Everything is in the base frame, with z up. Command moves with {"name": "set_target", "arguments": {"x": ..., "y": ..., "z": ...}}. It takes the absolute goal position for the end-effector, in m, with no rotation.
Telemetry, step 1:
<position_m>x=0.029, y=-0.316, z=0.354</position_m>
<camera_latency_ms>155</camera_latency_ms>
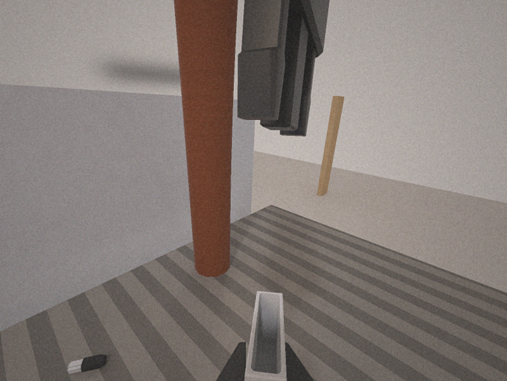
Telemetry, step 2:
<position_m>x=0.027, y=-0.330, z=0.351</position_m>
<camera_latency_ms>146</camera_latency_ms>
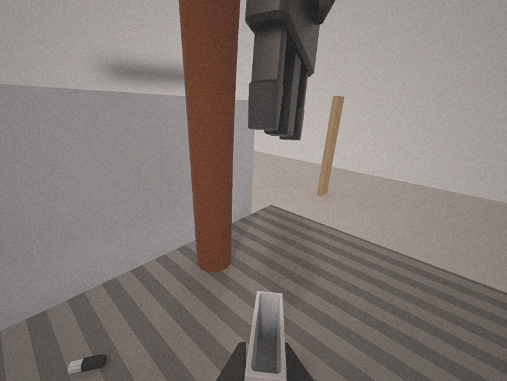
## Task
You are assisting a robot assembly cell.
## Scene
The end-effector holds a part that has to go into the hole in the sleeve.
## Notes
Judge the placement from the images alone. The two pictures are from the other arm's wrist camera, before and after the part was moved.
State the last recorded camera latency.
146 ms
